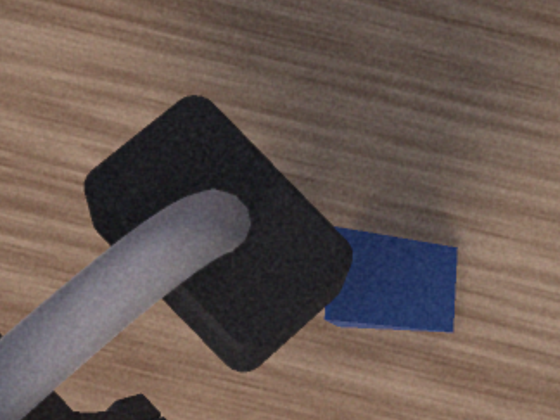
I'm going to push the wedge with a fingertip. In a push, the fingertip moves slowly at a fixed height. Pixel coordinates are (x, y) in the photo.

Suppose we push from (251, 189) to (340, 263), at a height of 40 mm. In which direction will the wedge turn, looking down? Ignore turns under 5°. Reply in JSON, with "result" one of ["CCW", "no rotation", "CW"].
{"result": "no rotation"}
